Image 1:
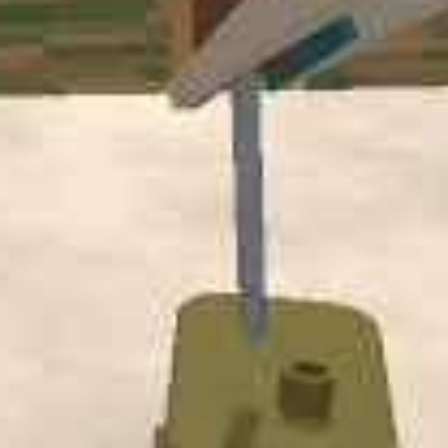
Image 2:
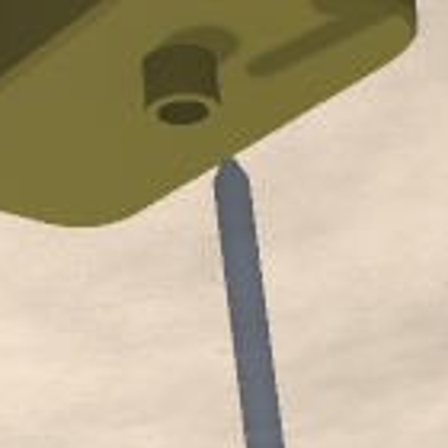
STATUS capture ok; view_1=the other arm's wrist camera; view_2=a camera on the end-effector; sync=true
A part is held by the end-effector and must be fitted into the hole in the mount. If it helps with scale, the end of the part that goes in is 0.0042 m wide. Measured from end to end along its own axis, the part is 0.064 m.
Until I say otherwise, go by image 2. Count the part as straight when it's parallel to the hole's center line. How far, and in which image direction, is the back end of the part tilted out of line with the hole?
1.9° to the right
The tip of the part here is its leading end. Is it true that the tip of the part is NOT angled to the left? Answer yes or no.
no
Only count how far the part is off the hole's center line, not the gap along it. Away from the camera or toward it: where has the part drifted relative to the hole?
Away from it
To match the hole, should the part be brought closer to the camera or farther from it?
Closer
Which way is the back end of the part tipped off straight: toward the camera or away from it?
The back end is tipped away from the camera.
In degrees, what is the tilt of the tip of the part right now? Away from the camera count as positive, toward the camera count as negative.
-8.8°
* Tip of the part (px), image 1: (253, 343)
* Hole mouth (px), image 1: (308, 369)
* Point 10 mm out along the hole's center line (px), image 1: (316, 310)
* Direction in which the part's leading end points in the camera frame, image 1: [0.07, 0.95, 0.29]
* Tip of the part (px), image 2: (228, 159)
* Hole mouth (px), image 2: (183, 112)
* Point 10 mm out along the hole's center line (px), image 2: (190, 194)
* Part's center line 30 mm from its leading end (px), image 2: (261, 419)
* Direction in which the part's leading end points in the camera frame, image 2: [-0.13, -0.96, 0.24]
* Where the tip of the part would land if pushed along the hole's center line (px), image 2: (226, 141)
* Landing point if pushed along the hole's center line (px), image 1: (252, 357)
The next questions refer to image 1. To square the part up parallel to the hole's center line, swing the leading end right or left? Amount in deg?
Left, 7.6°
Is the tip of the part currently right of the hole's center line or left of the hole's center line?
Left
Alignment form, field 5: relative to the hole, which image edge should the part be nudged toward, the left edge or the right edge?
Right edge
